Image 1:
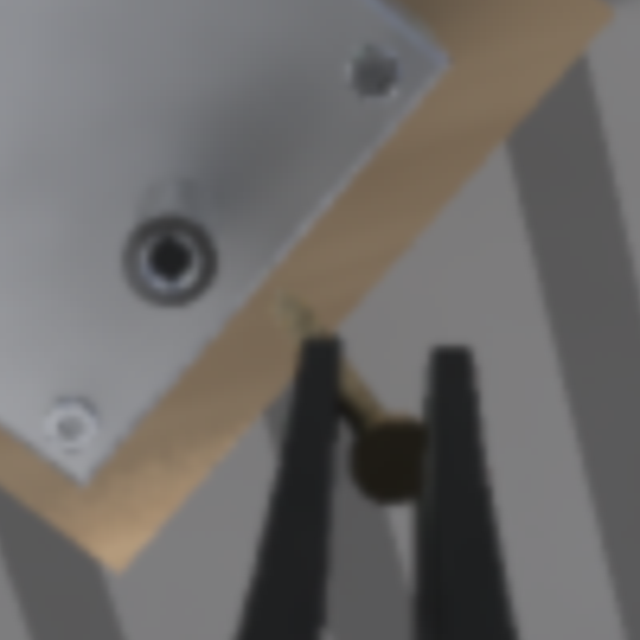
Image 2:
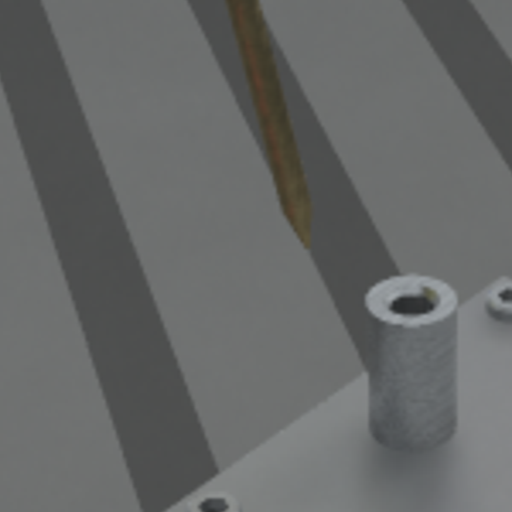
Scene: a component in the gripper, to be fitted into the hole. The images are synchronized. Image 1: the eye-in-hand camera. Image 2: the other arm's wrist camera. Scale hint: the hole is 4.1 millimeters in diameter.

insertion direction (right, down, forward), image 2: [0.01, 0.75, 0.66]

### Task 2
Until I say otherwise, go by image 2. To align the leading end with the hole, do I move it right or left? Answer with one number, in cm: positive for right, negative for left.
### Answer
+1.0

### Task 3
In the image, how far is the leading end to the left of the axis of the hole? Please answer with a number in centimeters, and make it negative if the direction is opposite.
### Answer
+1.0

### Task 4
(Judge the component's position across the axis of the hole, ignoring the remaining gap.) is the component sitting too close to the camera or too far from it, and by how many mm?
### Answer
too far from the camera, 2 mm

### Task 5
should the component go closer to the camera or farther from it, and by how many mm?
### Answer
closer to the camera, 2 mm
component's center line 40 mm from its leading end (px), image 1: [395, 460]
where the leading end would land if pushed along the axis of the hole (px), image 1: [277, 276]
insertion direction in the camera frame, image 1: [-0.03, -0.30, 0.95]
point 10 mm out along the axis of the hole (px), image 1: [164, 293]
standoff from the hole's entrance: 0.5 cm
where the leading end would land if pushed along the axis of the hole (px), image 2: [309, 293]
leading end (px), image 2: [307, 247]
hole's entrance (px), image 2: [411, 300]
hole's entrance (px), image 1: [169, 261]
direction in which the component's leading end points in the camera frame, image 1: [-0.22, -0.30, 0.93]

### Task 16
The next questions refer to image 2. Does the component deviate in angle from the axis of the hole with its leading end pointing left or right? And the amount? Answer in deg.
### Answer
right, 11°

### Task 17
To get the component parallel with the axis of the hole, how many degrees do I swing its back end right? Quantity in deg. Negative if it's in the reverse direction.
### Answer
+11
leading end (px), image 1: [278, 292]
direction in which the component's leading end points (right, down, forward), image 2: [0.20, 0.74, 0.65]
